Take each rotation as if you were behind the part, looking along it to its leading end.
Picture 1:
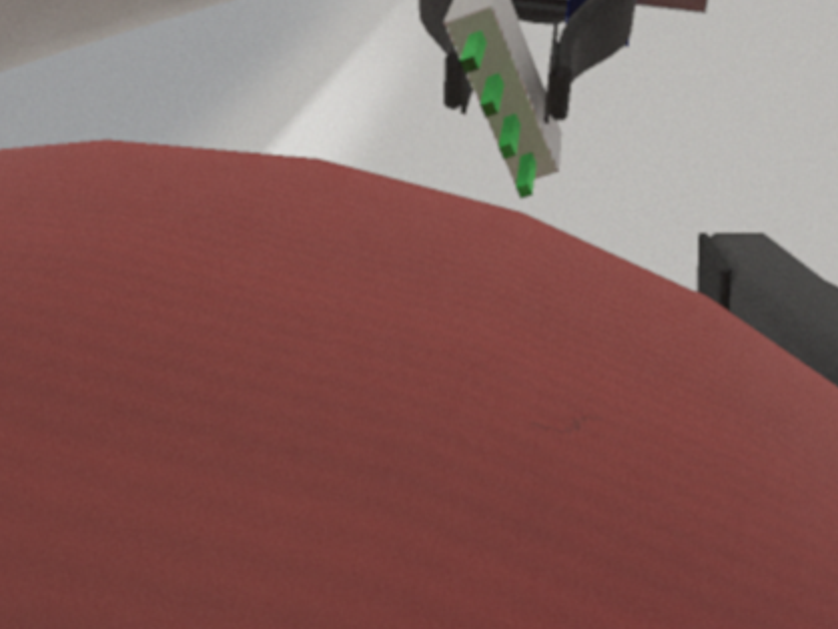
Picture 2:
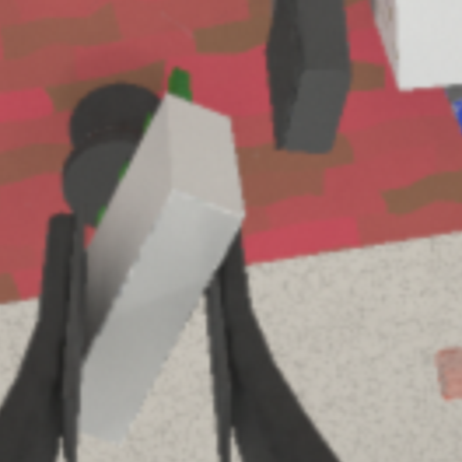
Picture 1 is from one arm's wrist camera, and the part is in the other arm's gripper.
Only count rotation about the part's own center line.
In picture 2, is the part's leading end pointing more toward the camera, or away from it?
Away
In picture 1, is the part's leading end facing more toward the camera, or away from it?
Toward
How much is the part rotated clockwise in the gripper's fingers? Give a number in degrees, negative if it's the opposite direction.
26
